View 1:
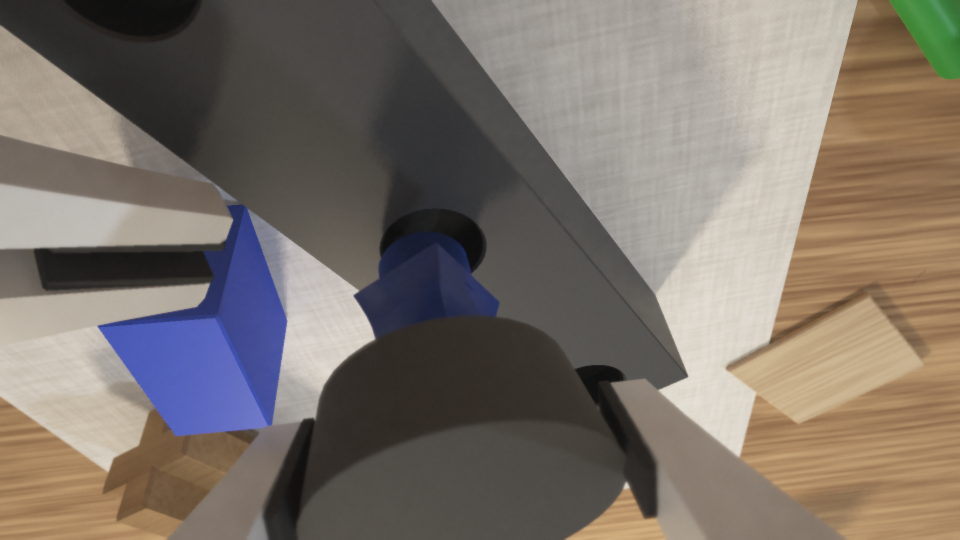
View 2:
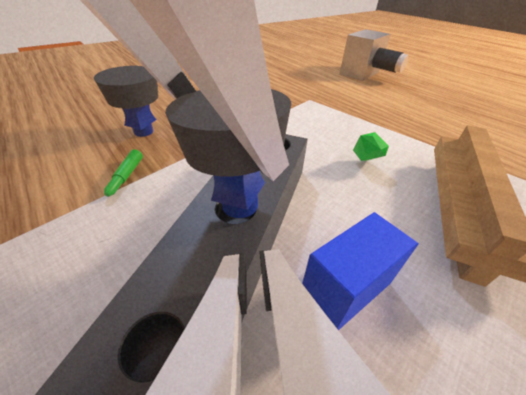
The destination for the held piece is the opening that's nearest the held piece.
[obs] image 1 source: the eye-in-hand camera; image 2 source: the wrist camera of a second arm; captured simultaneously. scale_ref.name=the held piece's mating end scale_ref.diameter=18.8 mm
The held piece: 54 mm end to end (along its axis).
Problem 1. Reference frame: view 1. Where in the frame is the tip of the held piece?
[422, 263]
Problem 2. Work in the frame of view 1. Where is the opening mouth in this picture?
[433, 249]
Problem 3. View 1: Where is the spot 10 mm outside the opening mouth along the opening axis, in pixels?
[436, 284]
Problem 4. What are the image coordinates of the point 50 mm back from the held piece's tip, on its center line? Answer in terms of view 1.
[464, 485]
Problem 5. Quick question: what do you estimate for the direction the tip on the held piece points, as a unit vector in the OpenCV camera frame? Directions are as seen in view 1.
[-0.20, -0.70, 0.69]
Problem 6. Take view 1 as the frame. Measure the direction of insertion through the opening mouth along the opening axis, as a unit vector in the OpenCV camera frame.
[-0.11, -0.71, 0.69]
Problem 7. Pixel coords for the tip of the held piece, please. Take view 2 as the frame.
[240, 206]
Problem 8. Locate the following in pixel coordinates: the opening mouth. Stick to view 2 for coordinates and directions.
[235, 208]
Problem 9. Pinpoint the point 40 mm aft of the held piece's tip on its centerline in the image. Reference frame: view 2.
[232, 137]
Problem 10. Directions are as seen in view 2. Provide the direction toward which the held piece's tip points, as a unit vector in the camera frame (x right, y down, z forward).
[0.03, 0.78, 0.63]
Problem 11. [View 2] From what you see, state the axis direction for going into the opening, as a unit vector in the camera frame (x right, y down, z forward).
[-0.03, 0.73, 0.68]
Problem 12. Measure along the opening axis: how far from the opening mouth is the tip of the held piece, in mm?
2.3 mm
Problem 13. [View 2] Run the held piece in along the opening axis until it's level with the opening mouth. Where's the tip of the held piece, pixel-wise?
[240, 209]
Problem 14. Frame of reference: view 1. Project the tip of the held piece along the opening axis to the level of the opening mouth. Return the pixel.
[422, 256]
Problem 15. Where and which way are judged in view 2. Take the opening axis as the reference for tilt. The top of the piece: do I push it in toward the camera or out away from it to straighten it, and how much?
In toward the camera, 4 degrees
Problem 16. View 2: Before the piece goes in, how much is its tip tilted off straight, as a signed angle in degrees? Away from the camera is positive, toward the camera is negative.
-4°
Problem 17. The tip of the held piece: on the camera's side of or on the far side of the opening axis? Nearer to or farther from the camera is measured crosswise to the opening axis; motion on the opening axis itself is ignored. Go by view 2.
camera's side
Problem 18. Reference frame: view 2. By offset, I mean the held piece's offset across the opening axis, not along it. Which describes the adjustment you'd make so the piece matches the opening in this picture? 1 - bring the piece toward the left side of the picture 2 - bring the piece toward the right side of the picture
1
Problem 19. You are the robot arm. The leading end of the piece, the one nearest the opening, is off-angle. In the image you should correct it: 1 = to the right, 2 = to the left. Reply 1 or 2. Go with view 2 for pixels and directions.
2
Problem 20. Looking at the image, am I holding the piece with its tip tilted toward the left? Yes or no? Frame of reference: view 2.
No
